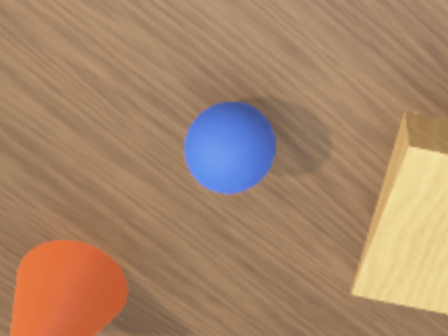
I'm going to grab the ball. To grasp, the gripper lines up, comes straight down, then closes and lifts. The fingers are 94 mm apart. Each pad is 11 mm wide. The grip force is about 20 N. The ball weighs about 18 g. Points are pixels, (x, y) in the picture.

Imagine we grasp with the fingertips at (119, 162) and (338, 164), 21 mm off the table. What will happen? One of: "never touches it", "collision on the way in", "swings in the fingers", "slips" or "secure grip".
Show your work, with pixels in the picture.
Way in: clear.
The fingers overlap it by 18 mm from their tips.
Width at the pads: 37 mm
Once gripped, the pads press on it about 10° from head-on.
Weight: about 18 g
Center of mass: (230, 146), 7 mm horizontally from the middle of where it's gripped
The pads can hold that.
Answer: secure grip
